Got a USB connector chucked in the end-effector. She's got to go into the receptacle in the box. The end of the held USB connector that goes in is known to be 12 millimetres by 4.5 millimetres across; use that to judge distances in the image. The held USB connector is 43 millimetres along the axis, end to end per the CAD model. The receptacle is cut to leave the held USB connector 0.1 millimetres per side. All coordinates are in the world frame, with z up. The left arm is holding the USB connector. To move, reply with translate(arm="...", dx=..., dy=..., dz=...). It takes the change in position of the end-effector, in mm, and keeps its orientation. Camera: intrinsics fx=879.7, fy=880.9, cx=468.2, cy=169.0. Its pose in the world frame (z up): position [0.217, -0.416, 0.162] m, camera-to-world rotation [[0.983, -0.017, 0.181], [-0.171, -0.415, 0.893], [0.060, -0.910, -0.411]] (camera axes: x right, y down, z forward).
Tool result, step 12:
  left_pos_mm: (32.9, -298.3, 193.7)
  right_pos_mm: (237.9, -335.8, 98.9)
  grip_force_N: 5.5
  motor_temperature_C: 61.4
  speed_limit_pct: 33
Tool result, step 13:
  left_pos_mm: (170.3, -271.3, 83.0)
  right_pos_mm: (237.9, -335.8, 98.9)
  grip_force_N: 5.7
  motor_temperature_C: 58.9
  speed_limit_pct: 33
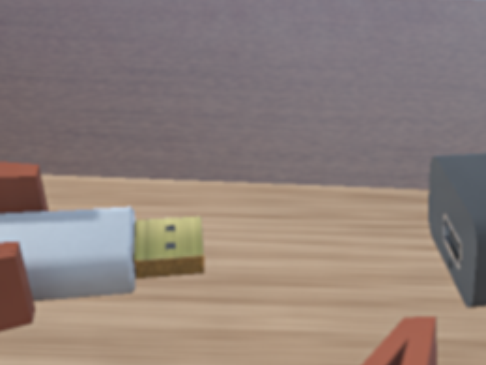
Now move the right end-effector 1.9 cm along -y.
translate(arm="right", dx=0.0, dy=-19.0, dz=0.0)
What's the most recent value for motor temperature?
58.9 C
